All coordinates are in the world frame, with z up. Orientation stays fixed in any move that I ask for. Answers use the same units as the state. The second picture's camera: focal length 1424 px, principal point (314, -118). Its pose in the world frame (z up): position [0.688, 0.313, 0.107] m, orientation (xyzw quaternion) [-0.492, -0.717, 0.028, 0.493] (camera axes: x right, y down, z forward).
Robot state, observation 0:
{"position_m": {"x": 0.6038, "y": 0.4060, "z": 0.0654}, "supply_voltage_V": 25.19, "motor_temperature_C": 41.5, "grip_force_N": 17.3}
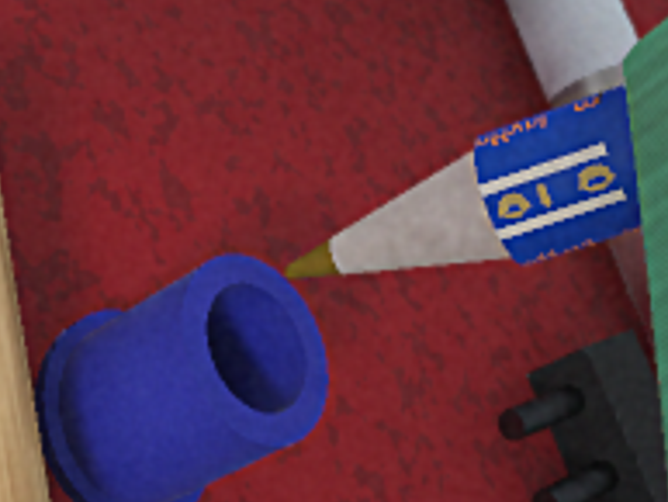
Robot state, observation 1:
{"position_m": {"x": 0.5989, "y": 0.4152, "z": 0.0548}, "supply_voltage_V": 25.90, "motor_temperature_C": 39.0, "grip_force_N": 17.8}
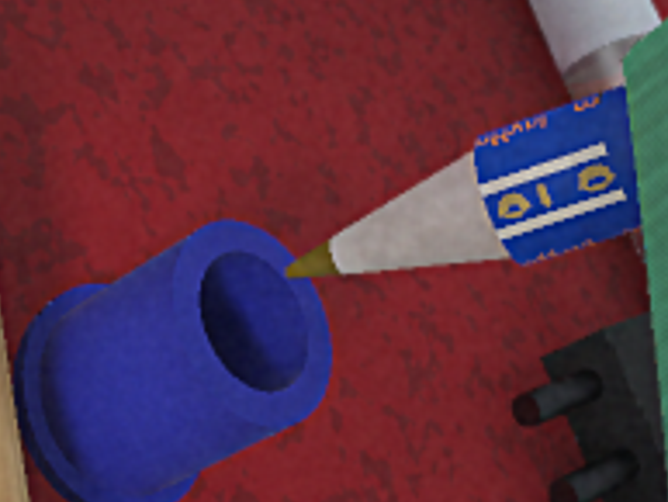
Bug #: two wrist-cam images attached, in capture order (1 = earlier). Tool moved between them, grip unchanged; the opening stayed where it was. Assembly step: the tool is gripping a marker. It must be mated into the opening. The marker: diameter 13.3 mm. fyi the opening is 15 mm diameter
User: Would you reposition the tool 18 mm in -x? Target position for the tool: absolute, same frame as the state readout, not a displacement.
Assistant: {"x": 0.5809, "y": 0.4152, "z": 0.0548}
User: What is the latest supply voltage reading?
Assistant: 25.90 V
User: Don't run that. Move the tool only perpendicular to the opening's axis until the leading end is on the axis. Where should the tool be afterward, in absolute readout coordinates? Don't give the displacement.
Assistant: {"x": 0.6031, "y": 0.4144, "z": 0.0548}
